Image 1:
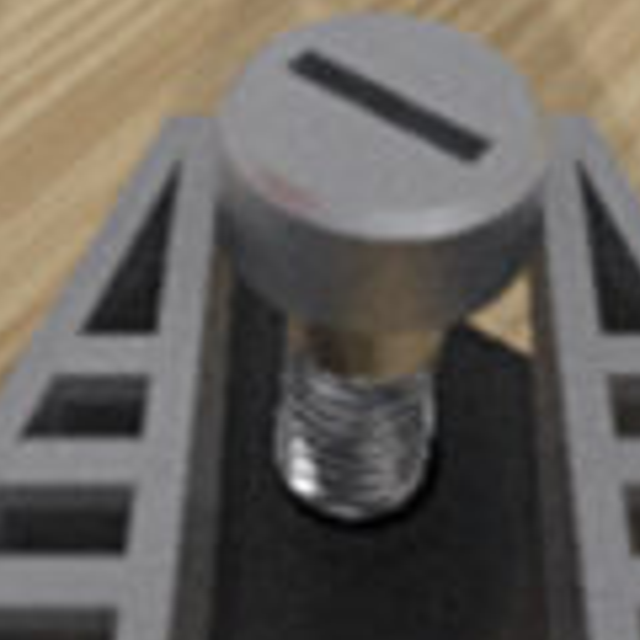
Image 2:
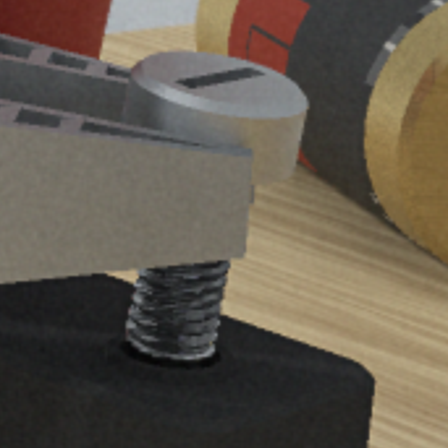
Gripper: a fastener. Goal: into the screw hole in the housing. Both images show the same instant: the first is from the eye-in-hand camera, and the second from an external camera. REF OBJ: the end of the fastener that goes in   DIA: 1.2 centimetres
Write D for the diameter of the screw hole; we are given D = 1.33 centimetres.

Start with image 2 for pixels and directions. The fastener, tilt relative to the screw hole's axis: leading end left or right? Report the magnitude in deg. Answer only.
Left, 5°
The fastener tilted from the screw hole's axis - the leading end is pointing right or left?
Left
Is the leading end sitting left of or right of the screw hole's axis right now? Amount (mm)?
Left, 0.3 mm
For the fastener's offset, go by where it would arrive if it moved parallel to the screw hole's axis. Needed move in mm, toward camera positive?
0.8 mm
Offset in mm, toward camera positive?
-0.8 mm
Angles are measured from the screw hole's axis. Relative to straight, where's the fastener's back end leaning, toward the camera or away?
It's leaning toward the camera.
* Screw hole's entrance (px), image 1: (361, 459)
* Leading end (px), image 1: (350, 458)
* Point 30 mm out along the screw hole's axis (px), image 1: (358, 212)
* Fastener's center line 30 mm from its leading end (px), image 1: (378, 183)
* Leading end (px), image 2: (168, 344)
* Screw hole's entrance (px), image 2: (170, 352)
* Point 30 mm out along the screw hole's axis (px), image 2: (193, 130)
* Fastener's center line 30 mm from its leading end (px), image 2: (210, 131)
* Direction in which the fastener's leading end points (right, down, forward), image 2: [-0.15, 0.95, 0.26]
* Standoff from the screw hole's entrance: 0.8 mm
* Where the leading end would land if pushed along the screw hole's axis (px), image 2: (167, 349)
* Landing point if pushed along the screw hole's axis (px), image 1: (351, 463)
